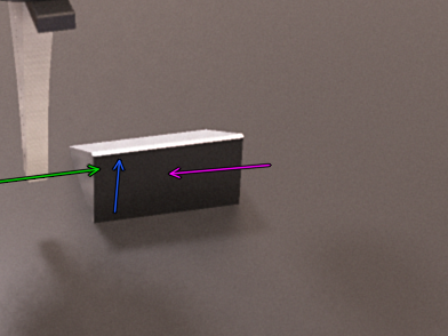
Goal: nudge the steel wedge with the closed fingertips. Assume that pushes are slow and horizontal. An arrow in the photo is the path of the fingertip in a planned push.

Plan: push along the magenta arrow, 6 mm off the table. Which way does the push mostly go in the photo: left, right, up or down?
left

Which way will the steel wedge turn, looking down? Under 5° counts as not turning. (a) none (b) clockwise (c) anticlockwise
a
